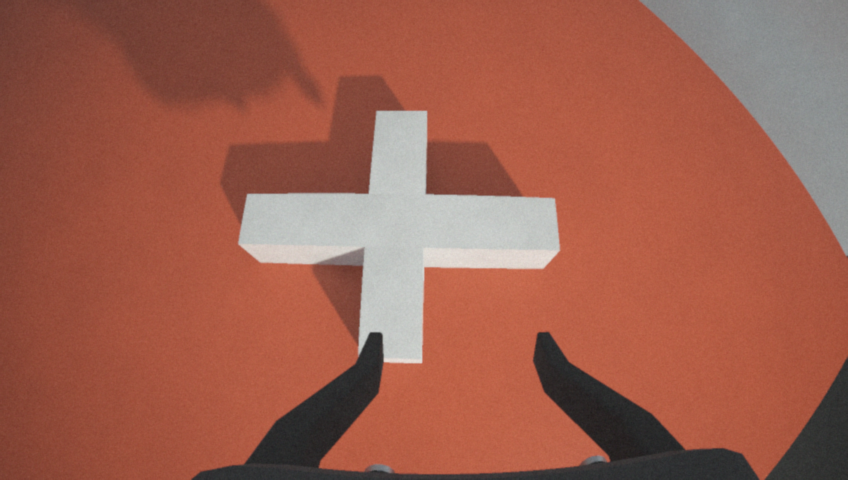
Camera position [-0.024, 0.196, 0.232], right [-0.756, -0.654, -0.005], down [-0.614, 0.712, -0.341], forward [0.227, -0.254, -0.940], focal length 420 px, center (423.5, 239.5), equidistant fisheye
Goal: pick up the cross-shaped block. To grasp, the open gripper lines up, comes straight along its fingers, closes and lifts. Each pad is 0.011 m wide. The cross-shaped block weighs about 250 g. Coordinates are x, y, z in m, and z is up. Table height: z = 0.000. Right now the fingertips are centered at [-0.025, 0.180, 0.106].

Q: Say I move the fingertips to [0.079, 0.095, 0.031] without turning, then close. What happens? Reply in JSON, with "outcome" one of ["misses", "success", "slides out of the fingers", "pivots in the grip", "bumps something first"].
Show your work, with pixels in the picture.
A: Open fingertips: [365, 126] and [444, 126]
Their height above the table: 0.031 m
Way in: clear.
The fingers overlap it by 0.008 m from their tips.
Width at the pads: 0.029 m
Once gripped, the pads press on it head-on.
Weight: about 250 g
Center of mass: [397, 231]
The pads can hold that.
Answer: {"outcome": "success"}

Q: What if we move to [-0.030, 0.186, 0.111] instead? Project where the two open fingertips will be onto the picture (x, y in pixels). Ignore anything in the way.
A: [381, 370] and [541, 369]

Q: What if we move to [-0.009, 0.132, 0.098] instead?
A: [446, 215] and [572, 217]

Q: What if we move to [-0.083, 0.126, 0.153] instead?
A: [719, 298] and [827, 288]

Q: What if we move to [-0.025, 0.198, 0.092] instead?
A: [352, 390] and [492, 391]

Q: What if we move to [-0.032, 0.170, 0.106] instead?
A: [424, 338] and [571, 336]

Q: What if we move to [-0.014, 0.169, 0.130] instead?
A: [373, 275] and [551, 276]

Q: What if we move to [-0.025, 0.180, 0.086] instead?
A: [389, 353] and [520, 352]

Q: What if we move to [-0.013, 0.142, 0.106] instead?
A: [436, 233] and [573, 234]
